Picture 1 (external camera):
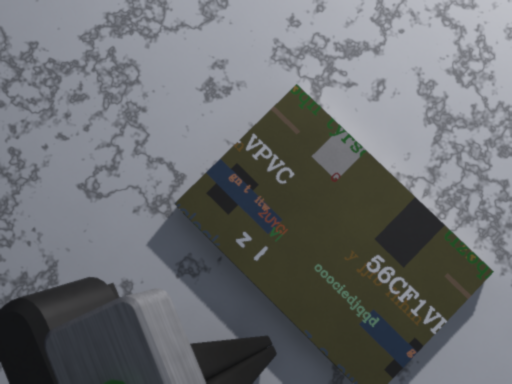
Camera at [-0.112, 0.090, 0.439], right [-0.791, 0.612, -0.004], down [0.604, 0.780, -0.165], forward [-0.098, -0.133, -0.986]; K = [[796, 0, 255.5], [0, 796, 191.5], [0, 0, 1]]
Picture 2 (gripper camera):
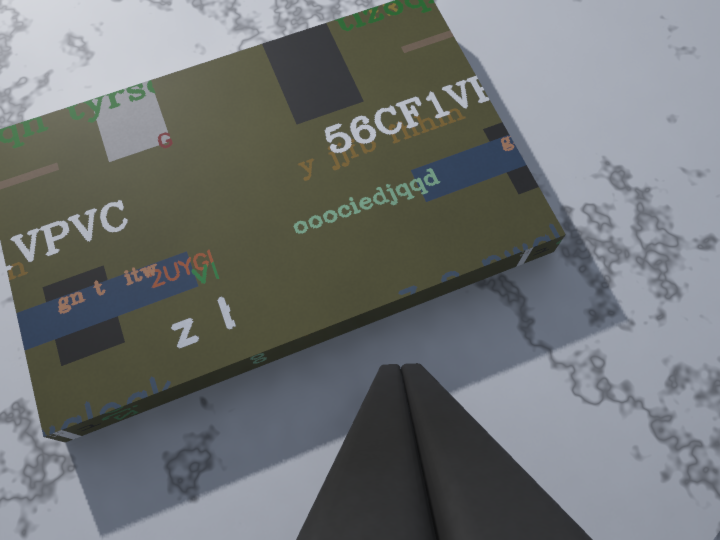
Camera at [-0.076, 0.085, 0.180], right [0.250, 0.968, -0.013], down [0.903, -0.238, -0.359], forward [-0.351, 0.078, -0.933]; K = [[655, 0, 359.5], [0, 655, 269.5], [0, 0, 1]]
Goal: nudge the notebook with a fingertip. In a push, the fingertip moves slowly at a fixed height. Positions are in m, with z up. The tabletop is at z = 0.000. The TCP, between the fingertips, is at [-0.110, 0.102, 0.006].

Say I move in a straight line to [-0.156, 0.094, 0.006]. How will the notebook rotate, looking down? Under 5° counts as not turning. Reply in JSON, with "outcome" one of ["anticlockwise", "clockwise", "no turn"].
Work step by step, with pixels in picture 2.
The push goes from [400, 374] to [329, 231].
In picture 2, it goes mostly up.
The center of mass is at [264, 193].
The push's line passes right of the center of mass.
Pushing up, right of the center of mass, turns it counterclockwise.
Answer: {"outcome": "anticlockwise"}
